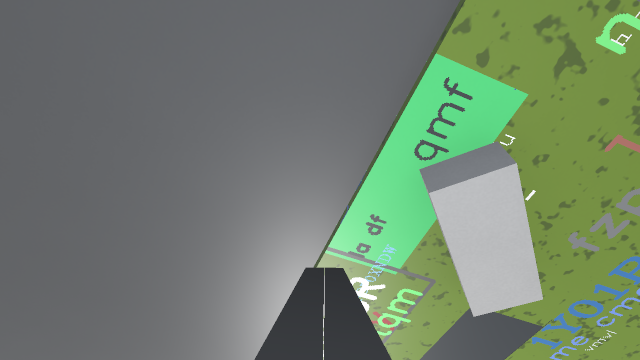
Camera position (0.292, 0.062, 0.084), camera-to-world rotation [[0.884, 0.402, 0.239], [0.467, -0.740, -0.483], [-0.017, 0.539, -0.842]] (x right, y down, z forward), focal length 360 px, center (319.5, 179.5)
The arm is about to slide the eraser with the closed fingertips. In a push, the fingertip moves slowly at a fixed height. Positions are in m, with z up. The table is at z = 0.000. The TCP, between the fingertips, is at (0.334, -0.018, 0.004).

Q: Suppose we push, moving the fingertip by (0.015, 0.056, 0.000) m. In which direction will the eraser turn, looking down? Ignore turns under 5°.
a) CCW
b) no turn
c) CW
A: c

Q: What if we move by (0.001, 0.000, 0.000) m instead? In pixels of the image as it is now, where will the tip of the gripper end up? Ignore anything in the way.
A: (327, 281)

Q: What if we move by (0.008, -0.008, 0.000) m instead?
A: (334, 303)

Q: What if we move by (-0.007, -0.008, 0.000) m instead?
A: (293, 287)
